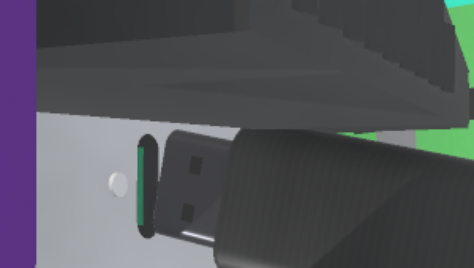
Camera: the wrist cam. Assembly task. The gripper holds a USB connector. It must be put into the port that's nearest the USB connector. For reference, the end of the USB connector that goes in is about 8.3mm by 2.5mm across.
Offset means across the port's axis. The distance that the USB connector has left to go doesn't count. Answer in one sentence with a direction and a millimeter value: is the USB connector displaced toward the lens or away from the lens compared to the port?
It is displaced 7.0 mm toward the lens.
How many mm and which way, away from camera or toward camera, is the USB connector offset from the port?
7.0 mm toward the camera.
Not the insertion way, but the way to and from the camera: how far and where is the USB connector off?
7.0 mm too close to the camera
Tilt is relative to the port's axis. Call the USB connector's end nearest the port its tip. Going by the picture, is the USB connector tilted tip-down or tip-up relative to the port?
tip-up
